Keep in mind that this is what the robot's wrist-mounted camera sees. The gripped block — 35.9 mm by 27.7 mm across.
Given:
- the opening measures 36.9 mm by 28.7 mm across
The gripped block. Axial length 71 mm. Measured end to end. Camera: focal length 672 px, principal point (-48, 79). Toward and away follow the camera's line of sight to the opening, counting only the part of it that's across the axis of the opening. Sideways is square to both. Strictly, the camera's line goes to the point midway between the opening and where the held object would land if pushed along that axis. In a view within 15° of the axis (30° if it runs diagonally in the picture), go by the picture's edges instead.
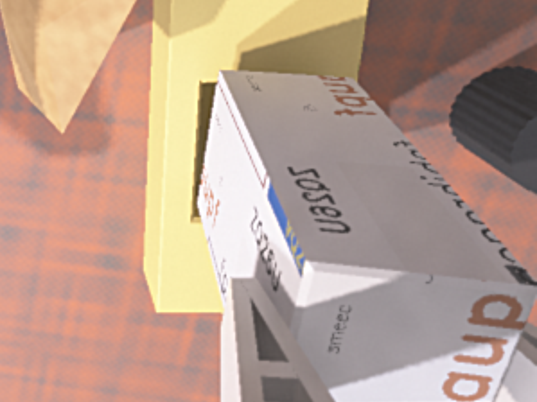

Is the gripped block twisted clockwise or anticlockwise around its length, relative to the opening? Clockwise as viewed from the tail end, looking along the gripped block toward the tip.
Clockwise
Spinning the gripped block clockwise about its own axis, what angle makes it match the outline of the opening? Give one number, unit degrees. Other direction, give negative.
-4
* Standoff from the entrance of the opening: 5.2 mm
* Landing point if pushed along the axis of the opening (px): (261, 133)
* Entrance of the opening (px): (259, 153)
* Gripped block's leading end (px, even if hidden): (269, 142)
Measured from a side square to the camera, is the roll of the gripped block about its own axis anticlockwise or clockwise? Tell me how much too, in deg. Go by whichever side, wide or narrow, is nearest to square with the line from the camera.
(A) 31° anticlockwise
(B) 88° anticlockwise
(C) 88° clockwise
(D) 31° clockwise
D
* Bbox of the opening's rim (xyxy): [194, 80, 330, 219]
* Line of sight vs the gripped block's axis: 31°
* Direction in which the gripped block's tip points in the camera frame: [0.19, -0.39, 0.90]
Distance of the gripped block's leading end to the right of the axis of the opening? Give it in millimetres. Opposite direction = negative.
+3.2
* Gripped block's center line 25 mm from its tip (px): (298, 201)
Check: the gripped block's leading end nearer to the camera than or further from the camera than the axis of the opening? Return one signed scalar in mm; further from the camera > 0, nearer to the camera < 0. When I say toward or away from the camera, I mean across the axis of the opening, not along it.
-4.0
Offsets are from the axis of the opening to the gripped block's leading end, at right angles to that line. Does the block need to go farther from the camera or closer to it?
Farther from the camera, by 4.0 mm.
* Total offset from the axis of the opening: 5.1 mm
